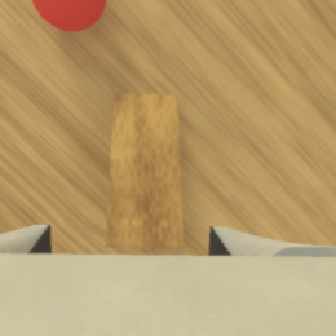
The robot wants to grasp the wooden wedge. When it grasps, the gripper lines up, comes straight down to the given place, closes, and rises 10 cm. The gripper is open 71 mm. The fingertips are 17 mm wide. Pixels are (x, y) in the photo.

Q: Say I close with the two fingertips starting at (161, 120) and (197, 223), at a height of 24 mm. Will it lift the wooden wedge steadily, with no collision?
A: No
